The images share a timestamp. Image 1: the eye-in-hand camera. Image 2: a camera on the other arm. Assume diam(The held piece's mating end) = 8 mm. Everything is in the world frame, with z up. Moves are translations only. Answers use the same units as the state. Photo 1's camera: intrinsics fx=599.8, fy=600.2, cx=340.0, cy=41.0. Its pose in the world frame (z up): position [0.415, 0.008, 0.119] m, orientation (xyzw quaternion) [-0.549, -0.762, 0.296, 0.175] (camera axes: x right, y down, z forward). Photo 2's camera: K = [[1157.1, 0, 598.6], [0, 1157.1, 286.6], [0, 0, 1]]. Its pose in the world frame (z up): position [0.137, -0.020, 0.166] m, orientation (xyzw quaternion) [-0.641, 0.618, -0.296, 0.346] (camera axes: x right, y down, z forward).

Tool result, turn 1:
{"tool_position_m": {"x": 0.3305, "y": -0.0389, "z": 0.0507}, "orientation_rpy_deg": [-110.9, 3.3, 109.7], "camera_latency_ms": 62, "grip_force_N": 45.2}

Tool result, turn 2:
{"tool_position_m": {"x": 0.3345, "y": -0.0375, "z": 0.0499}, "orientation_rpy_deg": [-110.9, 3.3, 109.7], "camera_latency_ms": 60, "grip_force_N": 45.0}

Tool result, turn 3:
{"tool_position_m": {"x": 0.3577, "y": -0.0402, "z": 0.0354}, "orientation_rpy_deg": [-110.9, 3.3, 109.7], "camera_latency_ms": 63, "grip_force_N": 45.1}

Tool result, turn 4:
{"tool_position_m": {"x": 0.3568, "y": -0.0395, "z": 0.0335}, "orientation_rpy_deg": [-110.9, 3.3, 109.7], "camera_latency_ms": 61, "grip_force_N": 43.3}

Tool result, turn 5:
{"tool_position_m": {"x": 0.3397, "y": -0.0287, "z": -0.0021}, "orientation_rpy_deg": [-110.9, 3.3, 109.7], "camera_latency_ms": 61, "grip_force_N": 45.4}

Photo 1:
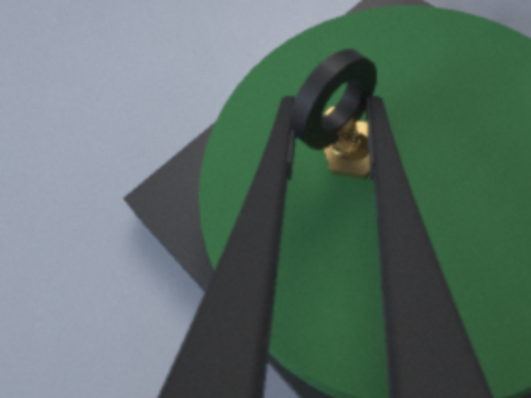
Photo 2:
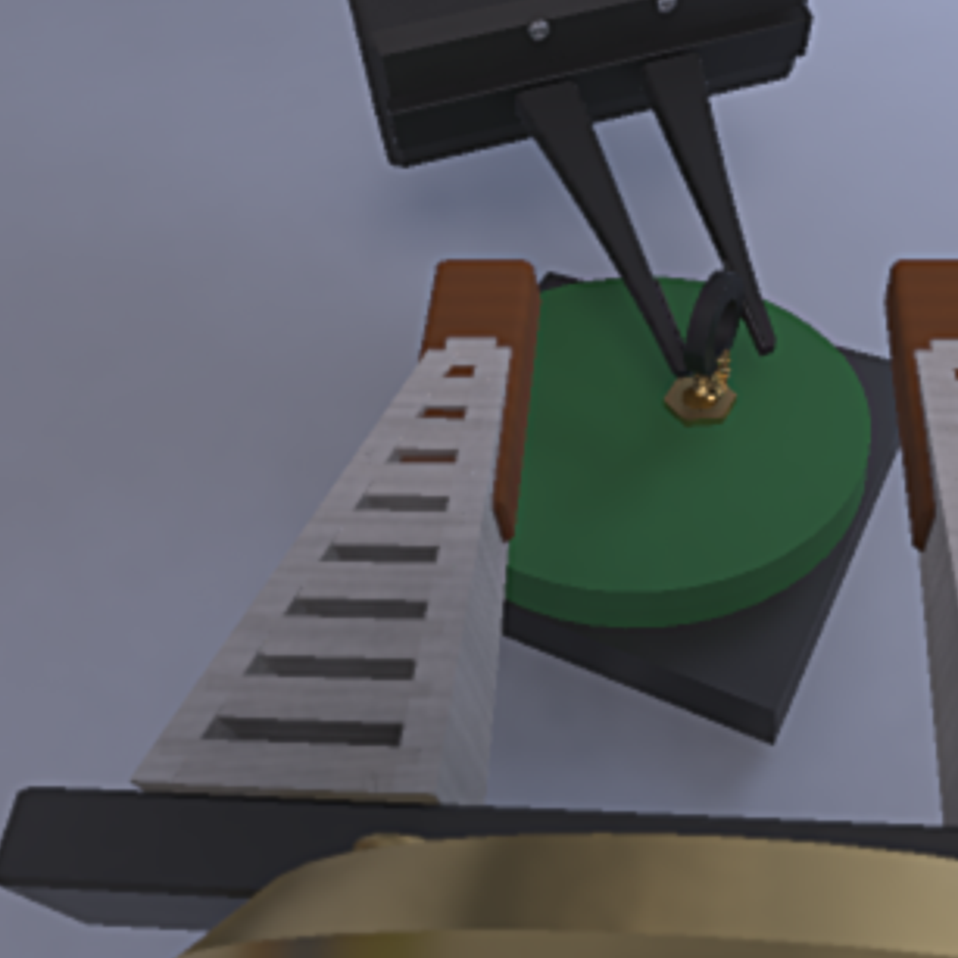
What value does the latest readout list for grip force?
45.4 N

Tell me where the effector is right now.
{"x": 0.3397, "y": -0.0287, "z": -0.0021}

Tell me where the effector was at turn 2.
{"x": 0.3345, "y": -0.0375, "z": 0.0499}

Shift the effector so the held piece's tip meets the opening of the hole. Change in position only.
{"x": -0.0008, "y": 0.0023, "z": -0.0022}

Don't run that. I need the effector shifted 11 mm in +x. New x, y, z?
{"x": 0.3507, "y": -0.0287, "z": -0.0021}
